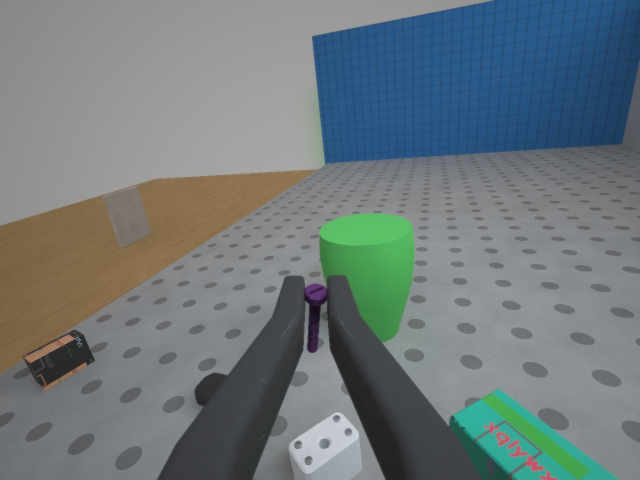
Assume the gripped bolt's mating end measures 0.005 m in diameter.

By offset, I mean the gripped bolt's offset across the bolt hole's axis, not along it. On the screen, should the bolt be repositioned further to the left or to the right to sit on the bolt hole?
It should be repositioned further to the left.
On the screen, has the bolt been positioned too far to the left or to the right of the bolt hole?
It has been positioned too far to the right.
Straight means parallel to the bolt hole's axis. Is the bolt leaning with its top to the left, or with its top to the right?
Top to the right
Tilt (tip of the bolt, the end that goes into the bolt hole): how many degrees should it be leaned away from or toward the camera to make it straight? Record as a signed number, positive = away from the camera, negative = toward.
-14°
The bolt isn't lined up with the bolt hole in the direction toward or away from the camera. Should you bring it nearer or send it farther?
Farther
